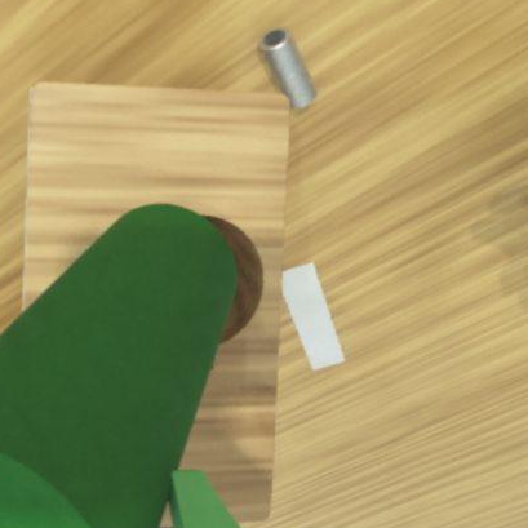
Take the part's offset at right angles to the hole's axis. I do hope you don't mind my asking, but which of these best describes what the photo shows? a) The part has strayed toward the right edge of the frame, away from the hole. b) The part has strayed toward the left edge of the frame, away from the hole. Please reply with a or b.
b

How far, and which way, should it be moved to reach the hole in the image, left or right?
13 mm right

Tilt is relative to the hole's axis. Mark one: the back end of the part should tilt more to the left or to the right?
right

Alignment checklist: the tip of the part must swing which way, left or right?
left

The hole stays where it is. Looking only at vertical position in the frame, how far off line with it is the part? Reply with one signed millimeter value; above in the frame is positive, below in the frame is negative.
+8 mm

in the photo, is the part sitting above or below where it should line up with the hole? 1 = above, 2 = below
1

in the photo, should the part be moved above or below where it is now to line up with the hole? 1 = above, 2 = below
2

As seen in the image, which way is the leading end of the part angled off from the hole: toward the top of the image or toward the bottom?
top

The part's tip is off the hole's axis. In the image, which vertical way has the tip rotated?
Up

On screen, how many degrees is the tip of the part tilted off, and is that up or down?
9°, up
